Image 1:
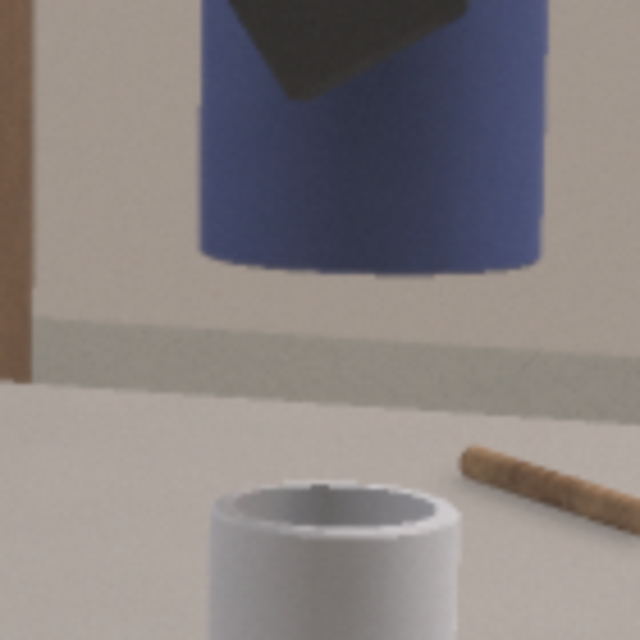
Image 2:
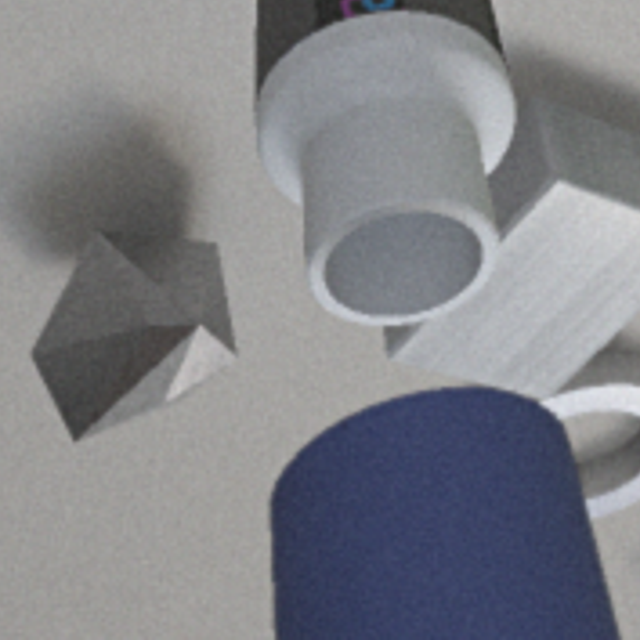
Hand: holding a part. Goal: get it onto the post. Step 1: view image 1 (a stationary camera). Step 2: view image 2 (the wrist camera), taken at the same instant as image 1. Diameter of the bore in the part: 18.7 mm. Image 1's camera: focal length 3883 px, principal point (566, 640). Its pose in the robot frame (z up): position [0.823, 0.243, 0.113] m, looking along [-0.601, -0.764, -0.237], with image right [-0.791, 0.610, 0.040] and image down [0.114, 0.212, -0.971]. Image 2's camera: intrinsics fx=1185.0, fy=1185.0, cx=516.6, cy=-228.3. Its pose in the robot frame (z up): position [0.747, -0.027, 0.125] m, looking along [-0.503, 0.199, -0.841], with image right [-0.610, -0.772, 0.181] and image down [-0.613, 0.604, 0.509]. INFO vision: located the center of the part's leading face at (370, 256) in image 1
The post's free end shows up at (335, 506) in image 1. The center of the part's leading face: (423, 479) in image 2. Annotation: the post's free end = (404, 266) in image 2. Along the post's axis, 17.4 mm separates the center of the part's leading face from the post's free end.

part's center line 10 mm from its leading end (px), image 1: (373, 107)
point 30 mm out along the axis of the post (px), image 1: (347, 66)
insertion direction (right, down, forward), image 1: [-0.04, 0.97, 0.24]
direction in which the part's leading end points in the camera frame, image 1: [-0.03, 0.98, 0.20]
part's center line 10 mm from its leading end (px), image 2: (444, 622)
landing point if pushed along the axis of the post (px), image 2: (400, 280)
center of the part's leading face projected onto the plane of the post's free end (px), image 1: (363, 508)

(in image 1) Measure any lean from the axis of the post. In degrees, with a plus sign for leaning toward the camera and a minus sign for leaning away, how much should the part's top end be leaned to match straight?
+2°

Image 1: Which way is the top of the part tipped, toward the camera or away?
away
